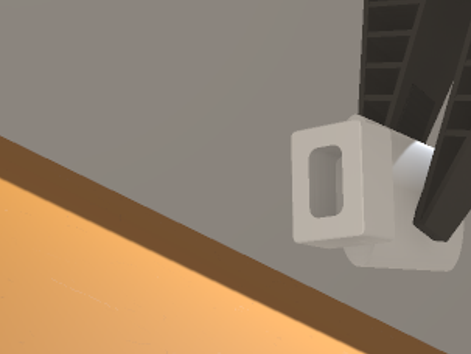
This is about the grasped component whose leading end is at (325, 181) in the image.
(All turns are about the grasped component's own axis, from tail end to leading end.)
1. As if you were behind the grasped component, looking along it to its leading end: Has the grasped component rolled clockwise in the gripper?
Yes
